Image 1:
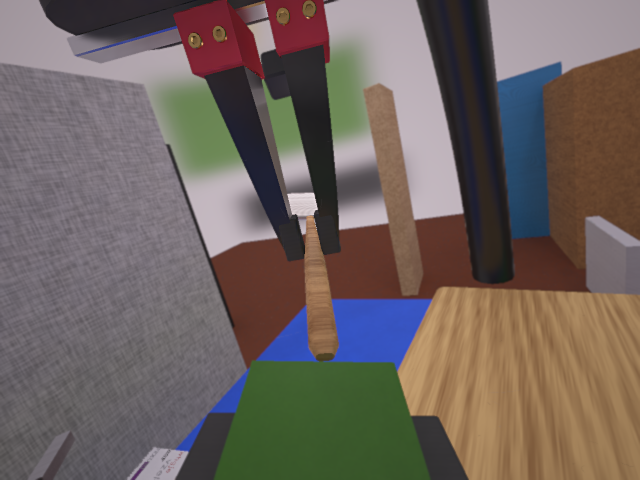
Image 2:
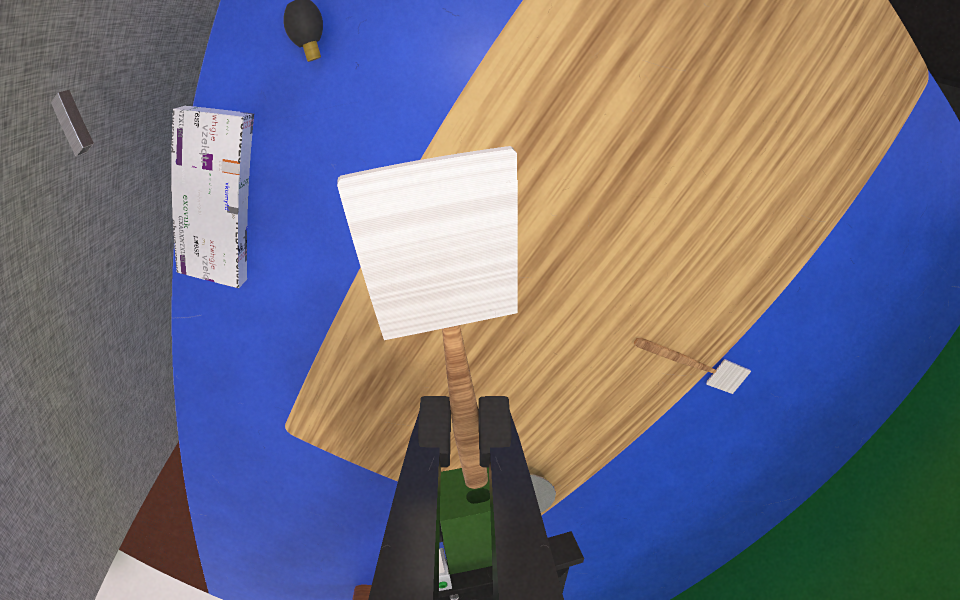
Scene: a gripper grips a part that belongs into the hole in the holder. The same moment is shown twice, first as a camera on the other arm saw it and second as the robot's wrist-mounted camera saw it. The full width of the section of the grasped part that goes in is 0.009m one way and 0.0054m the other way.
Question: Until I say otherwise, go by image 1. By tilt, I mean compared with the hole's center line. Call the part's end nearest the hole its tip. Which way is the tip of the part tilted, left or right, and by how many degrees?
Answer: Right, 5 degrees

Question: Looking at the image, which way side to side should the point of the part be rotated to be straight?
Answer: Left

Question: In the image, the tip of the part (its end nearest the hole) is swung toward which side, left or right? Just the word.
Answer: right

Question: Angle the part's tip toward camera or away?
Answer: toward

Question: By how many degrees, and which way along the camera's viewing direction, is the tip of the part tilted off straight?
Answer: 8° away from the camera

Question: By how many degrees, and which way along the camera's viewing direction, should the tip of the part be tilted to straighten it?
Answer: 8° toward the camera
